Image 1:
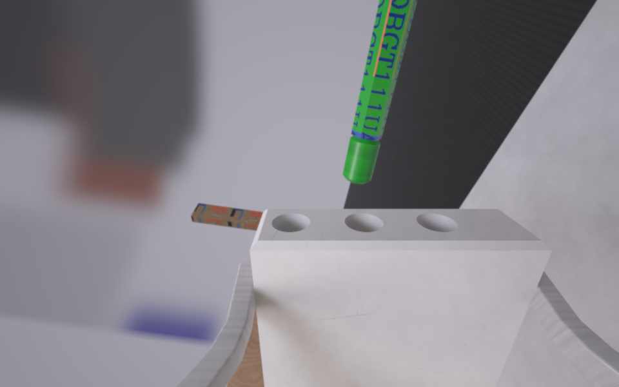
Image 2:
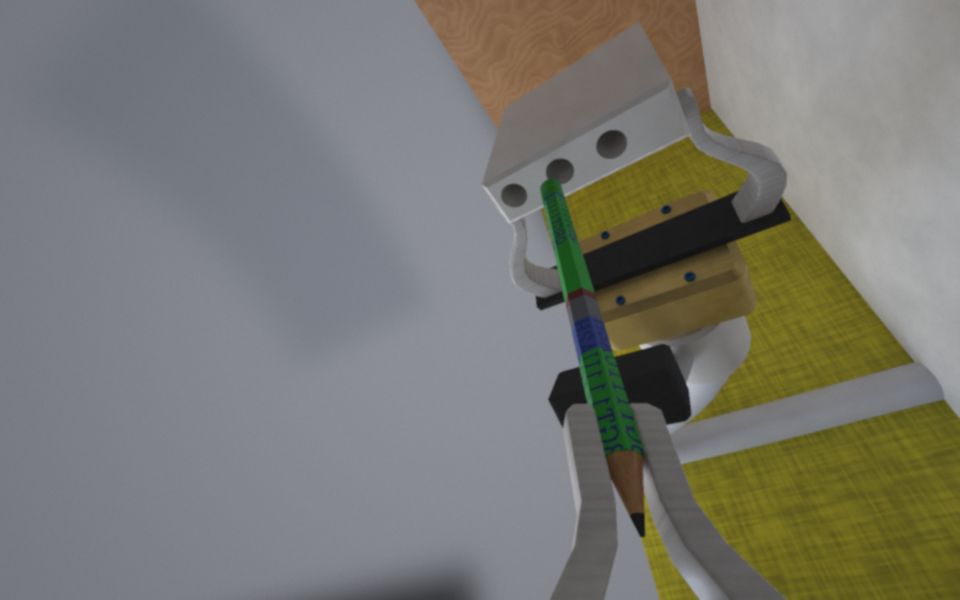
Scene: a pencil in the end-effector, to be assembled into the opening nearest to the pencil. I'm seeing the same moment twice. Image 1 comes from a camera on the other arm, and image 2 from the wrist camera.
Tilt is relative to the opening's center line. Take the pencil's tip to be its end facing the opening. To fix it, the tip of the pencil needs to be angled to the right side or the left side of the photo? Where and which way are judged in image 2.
It needs to be angled to the right side.

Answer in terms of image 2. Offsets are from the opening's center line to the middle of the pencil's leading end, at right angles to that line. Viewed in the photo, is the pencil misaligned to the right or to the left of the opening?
Left

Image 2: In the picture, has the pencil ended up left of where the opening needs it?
Yes

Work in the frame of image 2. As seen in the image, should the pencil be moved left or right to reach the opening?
Right

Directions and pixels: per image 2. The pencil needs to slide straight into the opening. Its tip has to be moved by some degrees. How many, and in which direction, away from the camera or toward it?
3 degrees, toward the camera.
